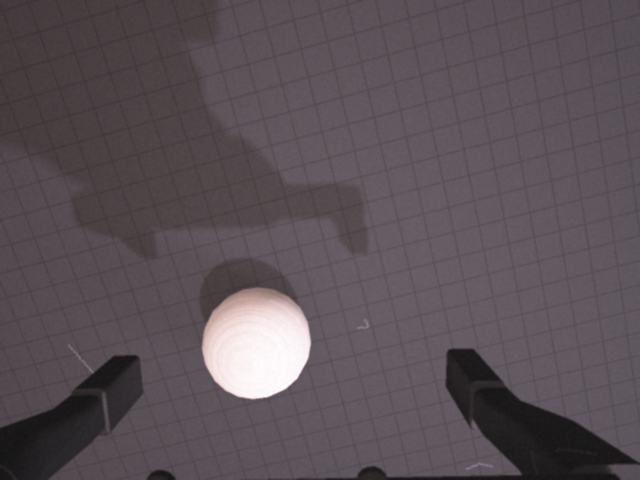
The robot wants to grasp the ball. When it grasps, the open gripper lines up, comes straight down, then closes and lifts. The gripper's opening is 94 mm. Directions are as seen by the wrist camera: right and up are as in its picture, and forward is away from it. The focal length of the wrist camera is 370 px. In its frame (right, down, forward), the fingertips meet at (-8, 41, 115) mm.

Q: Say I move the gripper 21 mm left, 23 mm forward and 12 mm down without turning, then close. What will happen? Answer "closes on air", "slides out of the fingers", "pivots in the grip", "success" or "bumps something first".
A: closes on air

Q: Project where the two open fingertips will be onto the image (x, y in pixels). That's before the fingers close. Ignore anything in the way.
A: (114, 385) and (367, 380)

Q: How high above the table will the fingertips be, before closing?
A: 57 mm
